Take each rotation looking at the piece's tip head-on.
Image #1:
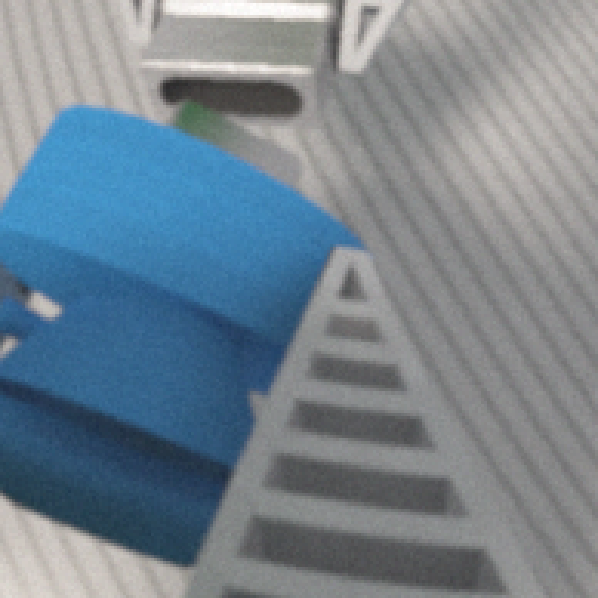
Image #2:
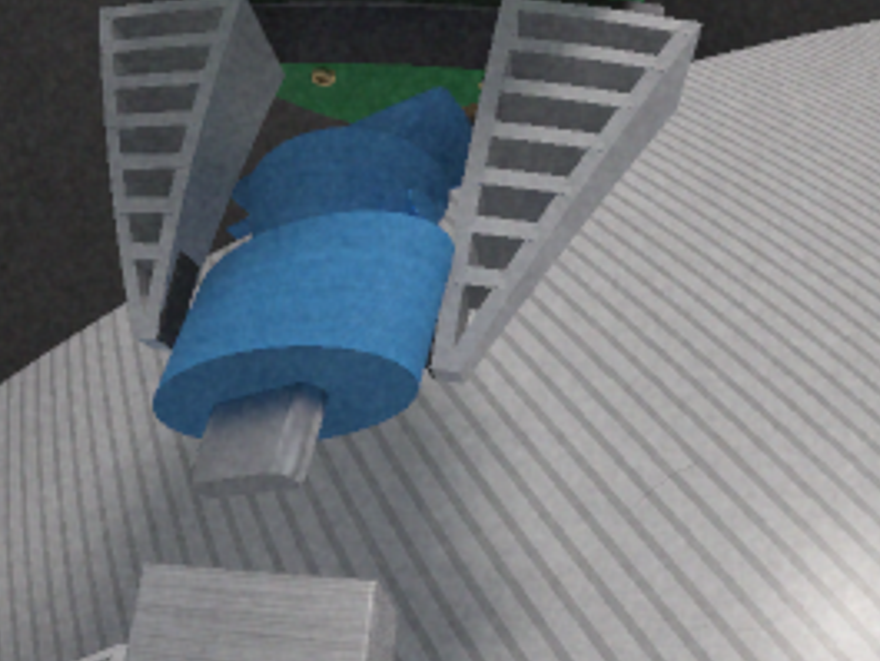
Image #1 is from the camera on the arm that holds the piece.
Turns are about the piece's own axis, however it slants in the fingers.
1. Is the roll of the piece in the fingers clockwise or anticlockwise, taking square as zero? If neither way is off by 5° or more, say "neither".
anticlockwise

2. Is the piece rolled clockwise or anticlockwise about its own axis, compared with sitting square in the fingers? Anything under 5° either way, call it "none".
anticlockwise
